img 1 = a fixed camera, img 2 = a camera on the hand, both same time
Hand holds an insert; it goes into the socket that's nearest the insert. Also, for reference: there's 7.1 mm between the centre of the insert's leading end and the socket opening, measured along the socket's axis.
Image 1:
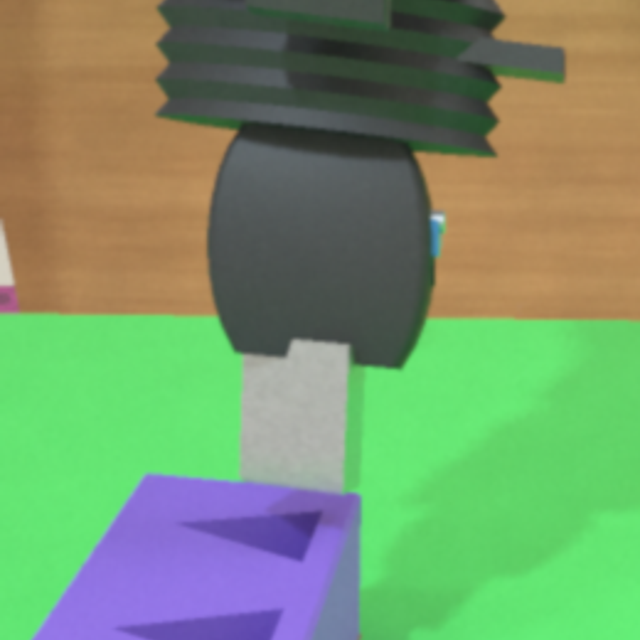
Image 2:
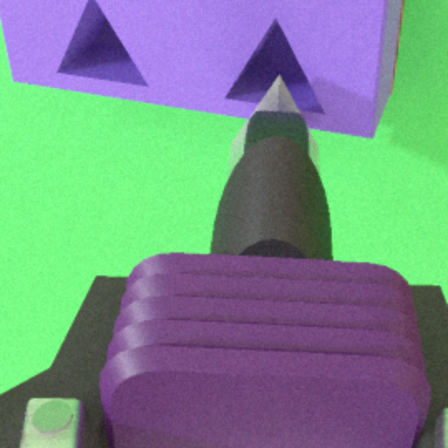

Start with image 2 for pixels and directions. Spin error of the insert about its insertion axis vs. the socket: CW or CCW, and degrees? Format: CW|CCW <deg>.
CW 2
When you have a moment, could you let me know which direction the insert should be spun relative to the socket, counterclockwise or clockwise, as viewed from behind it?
Counterclockwise
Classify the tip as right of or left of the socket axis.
Right
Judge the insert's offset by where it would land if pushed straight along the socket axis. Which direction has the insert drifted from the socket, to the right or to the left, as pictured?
It has drifted to the right.
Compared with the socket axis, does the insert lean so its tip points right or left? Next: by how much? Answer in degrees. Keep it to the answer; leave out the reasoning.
Left, 15°
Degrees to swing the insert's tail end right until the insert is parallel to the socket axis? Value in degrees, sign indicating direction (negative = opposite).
-15
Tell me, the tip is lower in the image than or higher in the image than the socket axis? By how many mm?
Lower, 7 mm
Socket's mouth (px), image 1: (267, 531)
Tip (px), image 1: (314, 488)
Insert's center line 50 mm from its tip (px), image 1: (327, 165)
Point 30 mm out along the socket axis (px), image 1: (266, 347)
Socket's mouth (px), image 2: (274, 78)
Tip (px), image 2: (276, 120)
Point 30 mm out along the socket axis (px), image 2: (233, 138)
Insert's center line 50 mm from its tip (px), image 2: (271, 253)
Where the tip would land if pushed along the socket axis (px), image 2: (285, 106)
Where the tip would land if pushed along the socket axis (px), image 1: (313, 529)
